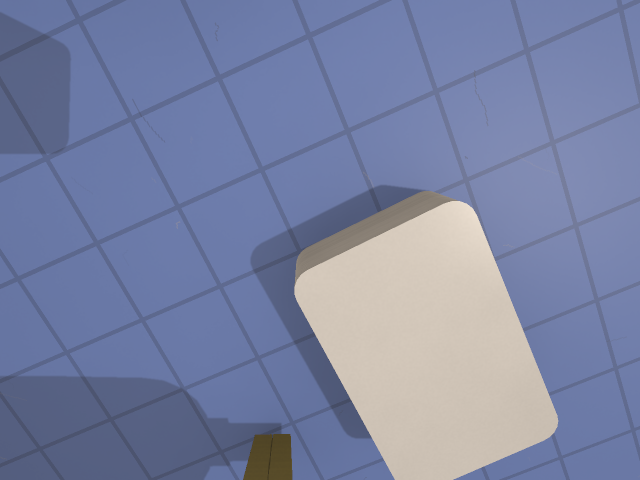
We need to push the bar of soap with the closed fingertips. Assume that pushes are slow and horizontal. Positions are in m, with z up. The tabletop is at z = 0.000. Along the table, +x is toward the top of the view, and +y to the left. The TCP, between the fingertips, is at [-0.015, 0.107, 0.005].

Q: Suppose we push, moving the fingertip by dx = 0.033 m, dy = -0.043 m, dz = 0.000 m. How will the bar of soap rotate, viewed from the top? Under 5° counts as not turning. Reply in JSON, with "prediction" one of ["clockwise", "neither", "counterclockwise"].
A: {"prediction": "counterclockwise"}

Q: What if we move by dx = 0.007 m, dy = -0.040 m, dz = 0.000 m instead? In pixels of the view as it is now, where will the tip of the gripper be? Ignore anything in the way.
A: [391, 432]
